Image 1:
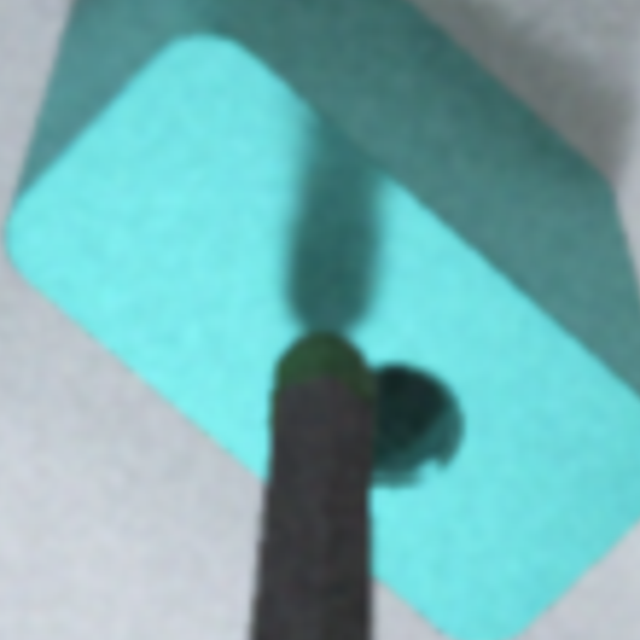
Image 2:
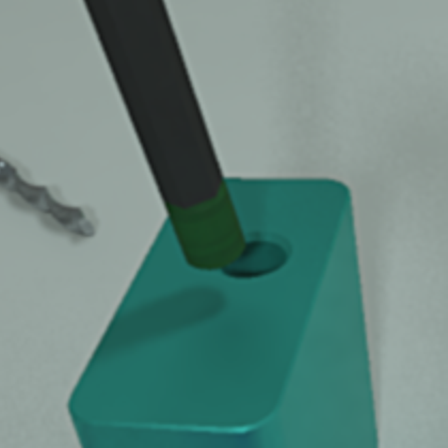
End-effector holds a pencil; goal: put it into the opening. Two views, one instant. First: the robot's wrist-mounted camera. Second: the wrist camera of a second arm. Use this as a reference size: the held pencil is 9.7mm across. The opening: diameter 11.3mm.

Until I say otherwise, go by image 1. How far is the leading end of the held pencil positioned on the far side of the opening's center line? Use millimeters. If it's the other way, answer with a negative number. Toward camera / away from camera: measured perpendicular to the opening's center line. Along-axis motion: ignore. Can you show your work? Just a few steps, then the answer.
Image 1: leading end at (322, 378), opening at (394, 426)
Image 2: leading end at (216, 253), opening at (251, 254)
Let g be the gap along the axis, d the offset away from image 1's camera, and s the offset to the right in image 1
s ≈ -6.7 mm
In image 1 it looks -4.6 mm out along the axis: 0.46 g + 0.89 d + 0.02 s = -4.6
In image 2 it looks 1.0 mm out along the axis: 0.84 g + 0.23 d + 0.5 s = 1.0
Solving: g = 7.6 mm, d = -9.0 mm
=> -9.0
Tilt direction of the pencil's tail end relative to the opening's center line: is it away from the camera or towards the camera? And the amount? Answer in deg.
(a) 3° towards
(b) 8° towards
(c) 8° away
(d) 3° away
b
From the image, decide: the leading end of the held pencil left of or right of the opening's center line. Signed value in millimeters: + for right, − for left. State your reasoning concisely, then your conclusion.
Leading end at (322, 378), opening at (394, 426)
Gap along the axis ≈ 7.5 mm
Pushed straight in, it lands at (322, 342)
Its miss has a component of 69.4 px left
Scale that way ≈ 10.42 px/mm
Offset = 69.4 / 10.42 = 6.7 mm
=> -6.7
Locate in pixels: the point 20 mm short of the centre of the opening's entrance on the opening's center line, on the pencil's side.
(400, 533)
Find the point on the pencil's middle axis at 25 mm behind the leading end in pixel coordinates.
(317, 478)
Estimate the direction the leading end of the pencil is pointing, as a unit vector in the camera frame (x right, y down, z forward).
[0.03, -0.10, 0.99]
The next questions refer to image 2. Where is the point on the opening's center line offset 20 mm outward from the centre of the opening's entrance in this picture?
(231, 145)
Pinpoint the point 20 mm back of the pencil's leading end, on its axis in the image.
(177, 145)
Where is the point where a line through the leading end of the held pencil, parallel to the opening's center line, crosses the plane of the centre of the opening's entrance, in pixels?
(225, 293)
